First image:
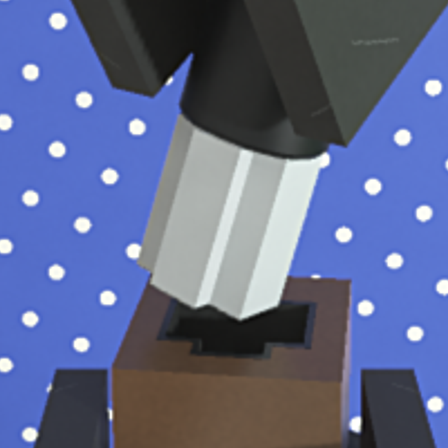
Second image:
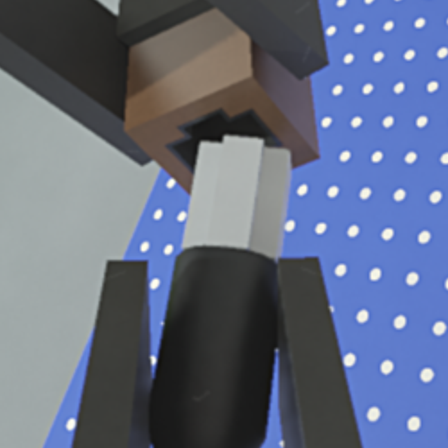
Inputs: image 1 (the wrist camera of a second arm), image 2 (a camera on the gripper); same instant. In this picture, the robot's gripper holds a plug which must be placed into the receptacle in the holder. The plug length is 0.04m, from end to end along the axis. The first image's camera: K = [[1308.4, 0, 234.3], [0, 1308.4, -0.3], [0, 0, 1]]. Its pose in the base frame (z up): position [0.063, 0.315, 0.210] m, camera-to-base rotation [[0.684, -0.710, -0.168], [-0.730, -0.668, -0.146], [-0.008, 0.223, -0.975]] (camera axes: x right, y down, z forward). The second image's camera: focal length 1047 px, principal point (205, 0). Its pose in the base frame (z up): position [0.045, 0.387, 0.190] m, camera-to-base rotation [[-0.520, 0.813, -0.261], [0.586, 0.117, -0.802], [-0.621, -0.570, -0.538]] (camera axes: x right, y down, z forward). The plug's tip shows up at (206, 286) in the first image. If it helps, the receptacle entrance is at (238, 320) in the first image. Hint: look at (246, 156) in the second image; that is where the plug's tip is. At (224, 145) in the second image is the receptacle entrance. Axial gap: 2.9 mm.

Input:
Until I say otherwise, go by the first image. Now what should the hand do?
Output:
Swing the plug's rear end 16° to the left and 5° toward the viewer, pivoting on its tip. Roll it 27° anticlockwise, as seen from its rear end. Shift the plug 2.9 mm to the right and 1.1 mm toward the viewer. Then push it straight in.
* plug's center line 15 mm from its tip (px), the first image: (251, 132)
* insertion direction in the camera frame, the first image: [0.01, 0.97, 0.25]
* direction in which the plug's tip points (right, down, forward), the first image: [-0.27, 0.95, 0.16]
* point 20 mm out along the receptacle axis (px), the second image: (227, 271)
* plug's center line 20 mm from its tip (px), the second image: (224, 303)
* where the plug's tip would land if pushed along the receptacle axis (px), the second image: (246, 139)
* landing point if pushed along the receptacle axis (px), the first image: (206, 315)
